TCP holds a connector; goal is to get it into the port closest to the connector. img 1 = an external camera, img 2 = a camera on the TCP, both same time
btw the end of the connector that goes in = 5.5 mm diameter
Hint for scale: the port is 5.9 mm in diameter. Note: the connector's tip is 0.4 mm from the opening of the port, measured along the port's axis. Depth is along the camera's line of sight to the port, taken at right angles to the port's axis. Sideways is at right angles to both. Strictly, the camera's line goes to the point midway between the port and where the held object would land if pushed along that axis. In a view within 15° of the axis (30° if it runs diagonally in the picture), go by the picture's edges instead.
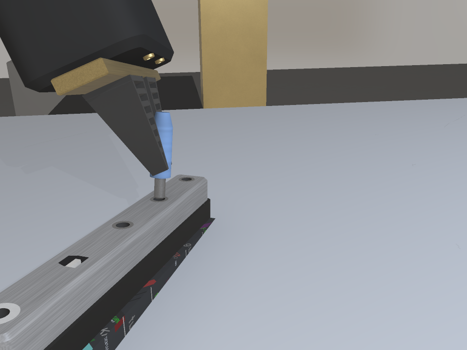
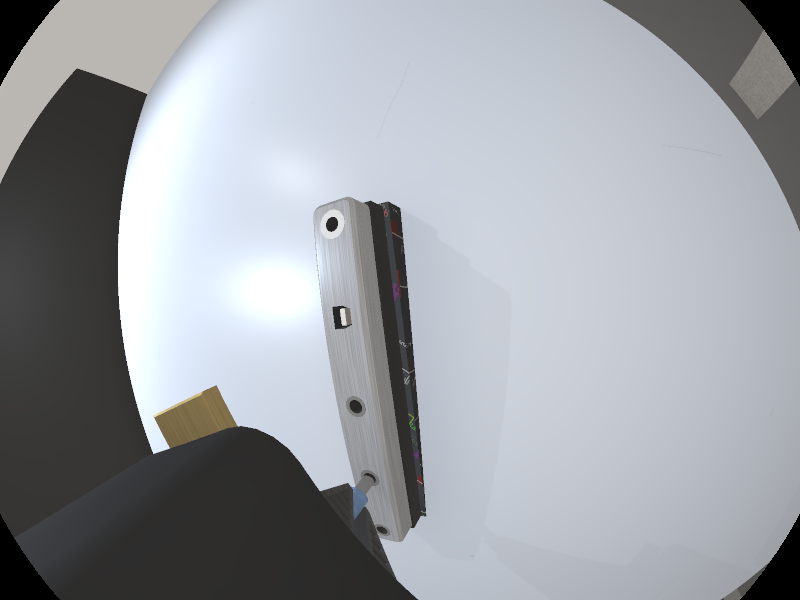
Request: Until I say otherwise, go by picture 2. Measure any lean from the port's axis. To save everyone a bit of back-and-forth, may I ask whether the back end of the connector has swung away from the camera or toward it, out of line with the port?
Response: Away
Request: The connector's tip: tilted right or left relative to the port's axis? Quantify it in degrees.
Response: left, 3°
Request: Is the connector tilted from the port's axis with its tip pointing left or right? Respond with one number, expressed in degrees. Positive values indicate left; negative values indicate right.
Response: 3
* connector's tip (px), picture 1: (159, 198)
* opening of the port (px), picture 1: (159, 199)
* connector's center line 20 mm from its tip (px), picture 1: (161, 158)
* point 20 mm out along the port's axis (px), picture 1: (157, 160)
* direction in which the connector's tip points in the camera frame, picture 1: [-0.07, 0.98, 0.19]
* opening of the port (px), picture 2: (369, 478)
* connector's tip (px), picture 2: (369, 478)
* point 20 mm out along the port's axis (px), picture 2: (345, 505)
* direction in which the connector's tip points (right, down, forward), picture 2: [0.39, -0.18, 0.90]
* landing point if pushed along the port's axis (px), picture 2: (369, 478)
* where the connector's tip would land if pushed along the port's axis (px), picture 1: (159, 198)
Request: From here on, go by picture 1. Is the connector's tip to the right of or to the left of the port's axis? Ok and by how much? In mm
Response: right, 0.2 mm
